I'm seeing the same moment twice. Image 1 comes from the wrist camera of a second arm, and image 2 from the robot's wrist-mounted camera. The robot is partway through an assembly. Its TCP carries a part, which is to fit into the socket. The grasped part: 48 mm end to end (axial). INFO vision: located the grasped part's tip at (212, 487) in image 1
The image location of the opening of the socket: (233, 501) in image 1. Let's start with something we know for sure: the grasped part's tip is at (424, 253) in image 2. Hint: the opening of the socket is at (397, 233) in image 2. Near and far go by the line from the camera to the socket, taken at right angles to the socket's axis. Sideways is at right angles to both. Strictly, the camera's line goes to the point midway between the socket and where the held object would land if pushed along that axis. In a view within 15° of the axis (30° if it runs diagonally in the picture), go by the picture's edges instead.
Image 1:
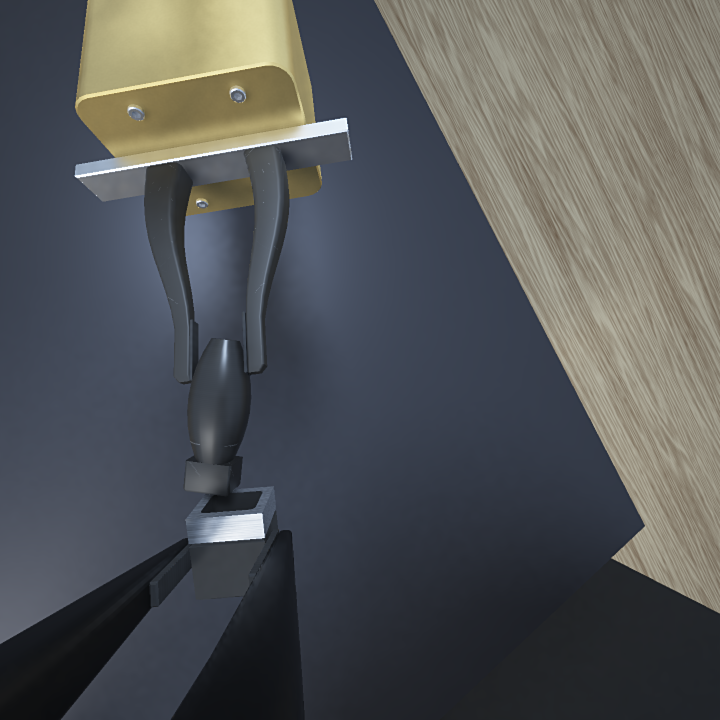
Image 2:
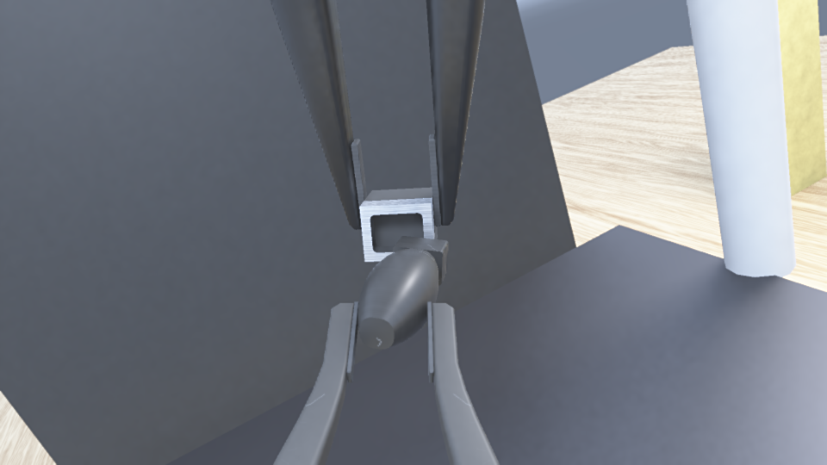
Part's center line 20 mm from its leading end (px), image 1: (218, 426)
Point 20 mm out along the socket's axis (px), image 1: (225, 438)
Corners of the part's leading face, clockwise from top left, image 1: (183, 490), (199, 479), (239, 485), (227, 496)
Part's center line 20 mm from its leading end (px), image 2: (407, 281)
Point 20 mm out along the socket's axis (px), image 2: (389, 253)
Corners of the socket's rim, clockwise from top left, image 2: (369, 215), (422, 212), (424, 250), (373, 253)
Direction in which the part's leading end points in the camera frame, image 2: [0.24, -0.34, 0.91]
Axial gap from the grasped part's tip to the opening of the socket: 2.2 mm
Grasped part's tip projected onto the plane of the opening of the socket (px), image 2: (425, 251)
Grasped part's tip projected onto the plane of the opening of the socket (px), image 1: (213, 494)
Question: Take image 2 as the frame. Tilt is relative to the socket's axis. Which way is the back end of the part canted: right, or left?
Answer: It's canted left.
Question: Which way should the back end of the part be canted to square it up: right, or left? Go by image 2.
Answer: It should be canted right.
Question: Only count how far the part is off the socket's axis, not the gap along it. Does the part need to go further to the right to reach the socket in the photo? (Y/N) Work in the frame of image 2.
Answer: N
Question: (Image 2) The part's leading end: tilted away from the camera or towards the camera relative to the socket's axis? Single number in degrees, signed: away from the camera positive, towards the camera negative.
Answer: -7.2
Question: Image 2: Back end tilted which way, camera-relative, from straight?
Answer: Away from the camera.
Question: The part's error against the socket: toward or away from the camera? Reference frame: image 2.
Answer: Away
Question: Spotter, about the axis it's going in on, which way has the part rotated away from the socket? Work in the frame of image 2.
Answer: Clockwise
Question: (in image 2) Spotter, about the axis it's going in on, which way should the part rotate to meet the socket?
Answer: Counterclockwise
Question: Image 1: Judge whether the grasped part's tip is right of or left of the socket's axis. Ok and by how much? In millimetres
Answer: 5.4 mm left
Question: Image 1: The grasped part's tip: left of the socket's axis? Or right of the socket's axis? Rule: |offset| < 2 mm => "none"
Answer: Left
